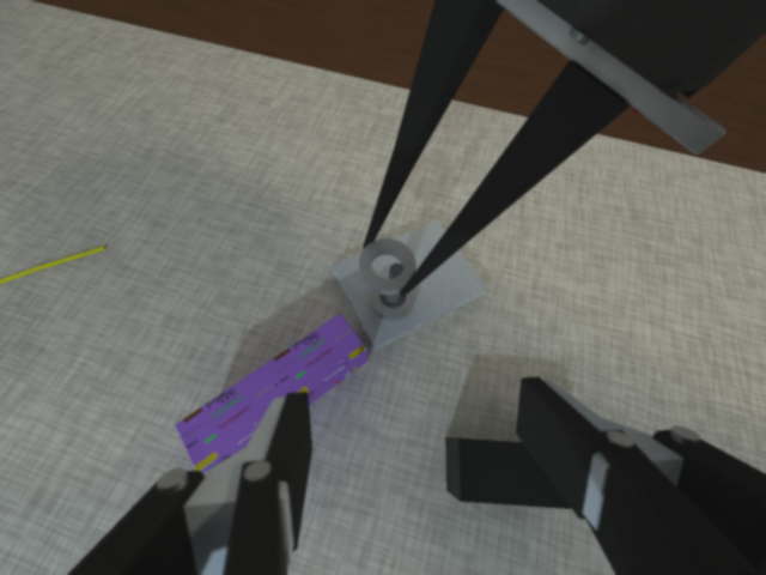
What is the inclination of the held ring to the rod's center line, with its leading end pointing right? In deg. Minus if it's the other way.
-2
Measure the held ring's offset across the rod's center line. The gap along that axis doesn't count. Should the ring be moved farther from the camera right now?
Yes
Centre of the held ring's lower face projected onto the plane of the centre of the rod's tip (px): (386, 270)
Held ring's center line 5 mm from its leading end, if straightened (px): (387, 265)
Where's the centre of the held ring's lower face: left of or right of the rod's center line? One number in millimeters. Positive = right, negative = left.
-6
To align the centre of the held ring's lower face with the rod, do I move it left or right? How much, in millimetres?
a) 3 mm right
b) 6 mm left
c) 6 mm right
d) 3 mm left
c
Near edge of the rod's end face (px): (396, 276)
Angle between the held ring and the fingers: 23°
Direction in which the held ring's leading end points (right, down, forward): [-0.06, 0.36, 0.93]
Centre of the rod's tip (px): (397, 269)
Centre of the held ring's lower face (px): (386, 269)
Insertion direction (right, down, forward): [-0.03, 0.41, 0.91]
